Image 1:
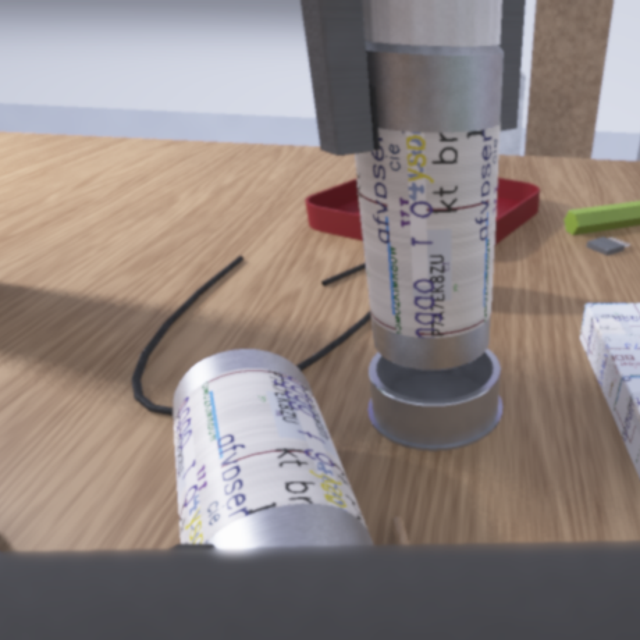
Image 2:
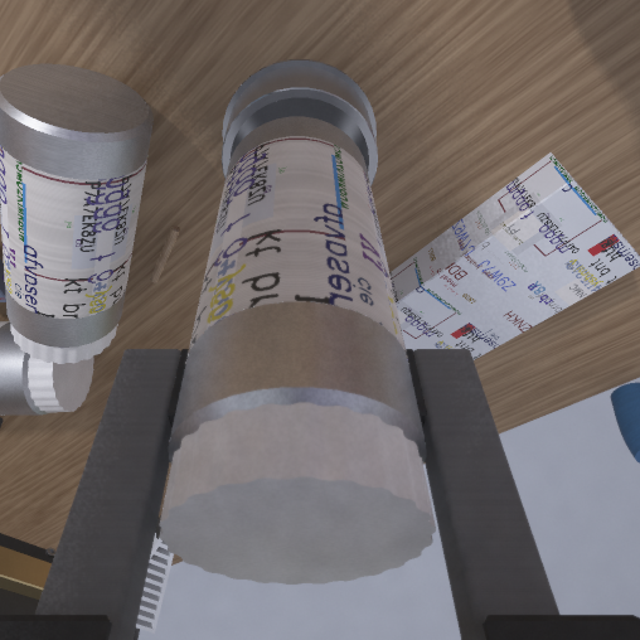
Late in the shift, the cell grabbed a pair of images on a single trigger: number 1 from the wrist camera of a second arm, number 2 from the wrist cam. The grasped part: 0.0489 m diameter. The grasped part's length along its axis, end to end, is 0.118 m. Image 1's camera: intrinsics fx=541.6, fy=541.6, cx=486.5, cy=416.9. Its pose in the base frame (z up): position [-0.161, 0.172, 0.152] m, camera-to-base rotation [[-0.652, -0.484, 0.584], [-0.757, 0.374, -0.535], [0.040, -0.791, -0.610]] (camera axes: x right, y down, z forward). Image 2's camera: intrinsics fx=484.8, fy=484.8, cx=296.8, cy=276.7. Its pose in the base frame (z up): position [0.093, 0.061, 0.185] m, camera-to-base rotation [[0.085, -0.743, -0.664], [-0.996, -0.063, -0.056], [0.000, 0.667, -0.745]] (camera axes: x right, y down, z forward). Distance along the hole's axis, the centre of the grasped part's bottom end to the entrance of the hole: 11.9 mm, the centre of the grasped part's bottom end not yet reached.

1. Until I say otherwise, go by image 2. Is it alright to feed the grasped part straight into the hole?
Yes. It's lined up and straight, so guide it straight in.

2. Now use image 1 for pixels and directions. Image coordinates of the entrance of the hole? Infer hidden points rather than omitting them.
(435, 366)

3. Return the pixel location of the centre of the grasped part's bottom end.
(432, 342)

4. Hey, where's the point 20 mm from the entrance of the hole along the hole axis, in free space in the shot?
(434, 325)

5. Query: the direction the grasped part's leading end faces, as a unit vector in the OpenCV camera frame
[-0.04, 0.79, 0.61]

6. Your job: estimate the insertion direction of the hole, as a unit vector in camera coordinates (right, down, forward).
[-0.04, 0.79, 0.61]

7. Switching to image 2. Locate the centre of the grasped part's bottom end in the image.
(297, 181)

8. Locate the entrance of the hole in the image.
(299, 166)

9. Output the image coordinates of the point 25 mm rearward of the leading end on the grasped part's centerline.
(297, 222)

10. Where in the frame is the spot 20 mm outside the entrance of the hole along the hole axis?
(299, 195)

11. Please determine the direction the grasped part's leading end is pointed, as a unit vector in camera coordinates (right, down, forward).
[0.00, -0.67, 0.75]

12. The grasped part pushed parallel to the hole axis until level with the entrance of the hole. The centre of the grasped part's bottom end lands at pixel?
(297, 164)

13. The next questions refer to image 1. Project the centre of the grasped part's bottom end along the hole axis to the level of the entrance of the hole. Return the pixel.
(432, 366)
